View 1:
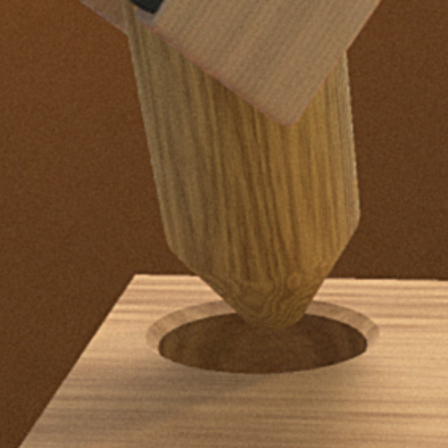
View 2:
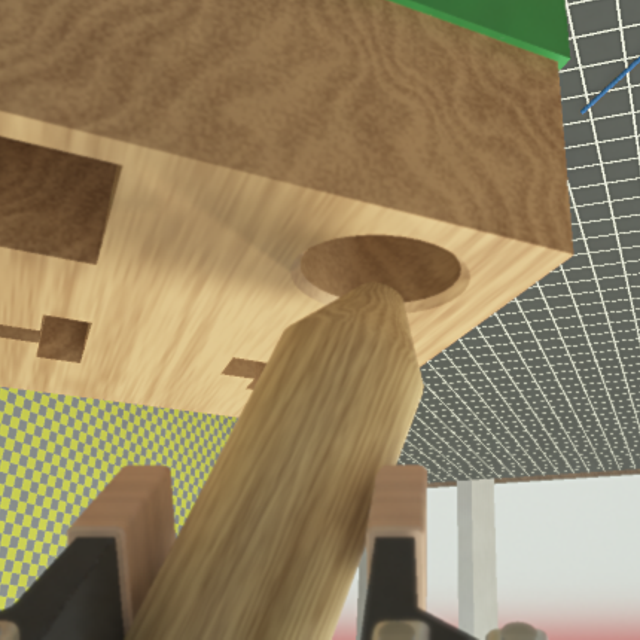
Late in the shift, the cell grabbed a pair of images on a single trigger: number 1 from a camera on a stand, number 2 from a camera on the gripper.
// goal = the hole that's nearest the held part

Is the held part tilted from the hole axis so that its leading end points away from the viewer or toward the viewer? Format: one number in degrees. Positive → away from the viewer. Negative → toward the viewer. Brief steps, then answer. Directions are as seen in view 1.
If it were straight, the held part would be seen about 72° from end-on
It's seen about 52° from end-on
Its back end leans 72 - 52 = 20° toward the viewer, so its leading end points away from the viewer
Answer: 20
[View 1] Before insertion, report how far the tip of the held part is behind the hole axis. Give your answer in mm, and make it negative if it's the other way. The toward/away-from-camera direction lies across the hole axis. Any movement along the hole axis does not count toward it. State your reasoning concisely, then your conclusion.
View 1: leading end at [274, 310], hole at [262, 332]
View 2: leading end at [381, 297], hole at [380, 278]
Let g be the gap along the axis, d the offset away from view 1's camera, and s the offset to the right in view 1
s ≈ 2.0 mm
In view 1 it looks 3.8 mm out along the axis: 0.95 g + 0.33 d = 3.8
In view 2 it looks 0.3 mm across the axis (right is positive): 0.97 d - 0.26 s = 0.3
Solving: g = 3.7 mm, d = 0.8 mm
Answer: 0.8
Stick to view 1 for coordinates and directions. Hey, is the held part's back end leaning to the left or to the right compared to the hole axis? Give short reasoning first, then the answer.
Leading end at [274, 310]
30 mm back along its center line: [254, 162]
If it were straight, that would be at [271, 135]
The difference has a component of 17.8 px to the left
At about 6.23 px/mm, that's 17.8 / 6.23 = 2.9 mm
Its back end leans asin(2.9 / 30) = 6° that way, so its leading end points to the right
Answer: left
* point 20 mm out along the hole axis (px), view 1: [260, 218]
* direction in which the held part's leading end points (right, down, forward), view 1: [0.10, 0.76, 0.64]
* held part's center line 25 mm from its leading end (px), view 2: [340, 390]
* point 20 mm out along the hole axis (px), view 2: [378, 362]
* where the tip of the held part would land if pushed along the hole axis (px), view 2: [382, 282]
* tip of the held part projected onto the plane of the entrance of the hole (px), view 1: [274, 330]
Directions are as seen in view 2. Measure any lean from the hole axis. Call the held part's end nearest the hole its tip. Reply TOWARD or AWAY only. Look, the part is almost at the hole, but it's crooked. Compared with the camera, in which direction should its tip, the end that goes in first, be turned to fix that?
TOWARD
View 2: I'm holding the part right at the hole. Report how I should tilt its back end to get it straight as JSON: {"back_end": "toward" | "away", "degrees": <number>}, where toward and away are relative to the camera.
{"back_end": "away", "degrees": 11}
